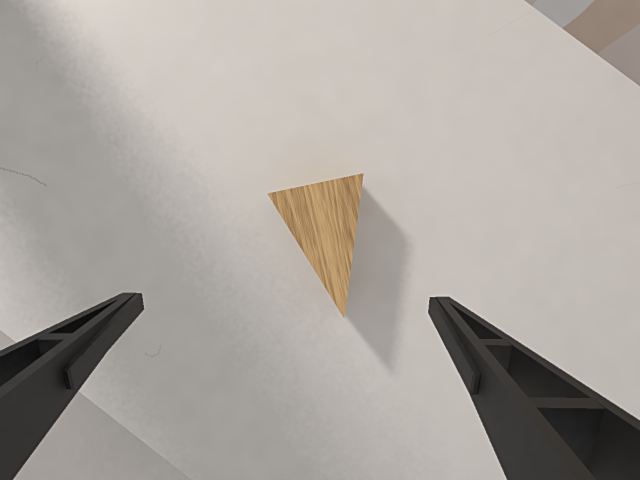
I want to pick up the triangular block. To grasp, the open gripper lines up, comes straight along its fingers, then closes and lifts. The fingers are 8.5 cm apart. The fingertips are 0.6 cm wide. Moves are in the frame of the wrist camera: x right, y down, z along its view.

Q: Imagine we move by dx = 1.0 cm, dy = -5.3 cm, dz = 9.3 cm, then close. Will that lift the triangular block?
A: No.

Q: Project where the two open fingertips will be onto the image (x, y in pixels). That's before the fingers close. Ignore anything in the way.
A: (240, 173) and (400, 175)

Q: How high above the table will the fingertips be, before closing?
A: 3.1 cm

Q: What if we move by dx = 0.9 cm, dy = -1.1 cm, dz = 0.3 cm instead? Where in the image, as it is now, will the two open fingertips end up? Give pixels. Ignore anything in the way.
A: (177, 264) and (455, 267)

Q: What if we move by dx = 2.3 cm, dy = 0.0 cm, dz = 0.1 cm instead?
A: (222, 301) and (504, 305)

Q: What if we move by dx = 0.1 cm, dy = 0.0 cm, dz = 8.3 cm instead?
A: (217, 275) and (384, 278)

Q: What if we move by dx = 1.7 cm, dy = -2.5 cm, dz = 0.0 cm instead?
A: (201, 216) and (485, 219)

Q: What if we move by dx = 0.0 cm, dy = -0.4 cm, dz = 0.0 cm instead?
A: (143, 288) and (428, 291)

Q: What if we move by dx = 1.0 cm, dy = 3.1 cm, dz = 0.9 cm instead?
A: (186, 391) and (450, 395)

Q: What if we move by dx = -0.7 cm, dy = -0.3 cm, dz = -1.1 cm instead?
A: (100, 297) and (414, 301)

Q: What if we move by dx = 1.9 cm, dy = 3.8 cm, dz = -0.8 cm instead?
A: (199, 440) and (504, 444)
